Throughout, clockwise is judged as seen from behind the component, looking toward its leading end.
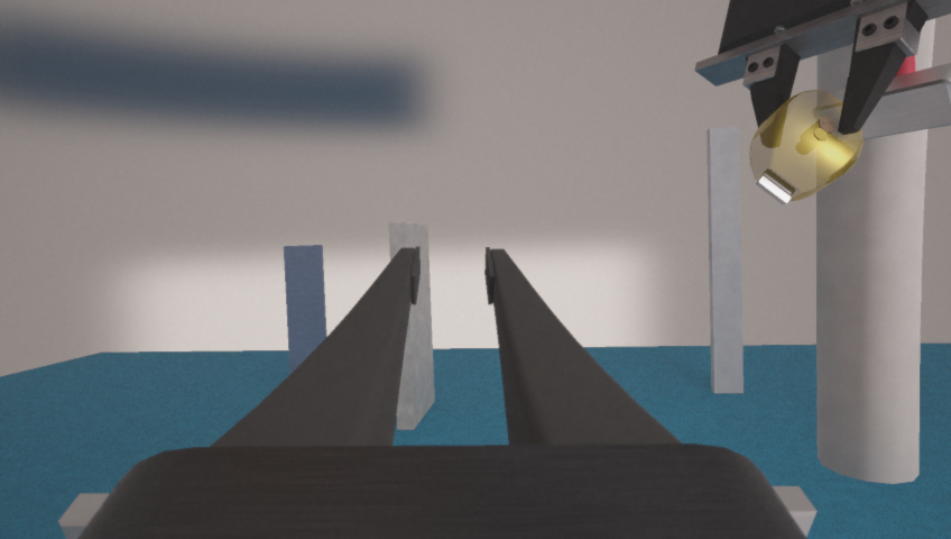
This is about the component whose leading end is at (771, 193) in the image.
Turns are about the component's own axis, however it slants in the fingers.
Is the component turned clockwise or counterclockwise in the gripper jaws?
Clockwise
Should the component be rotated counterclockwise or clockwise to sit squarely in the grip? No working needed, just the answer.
Counterclockwise
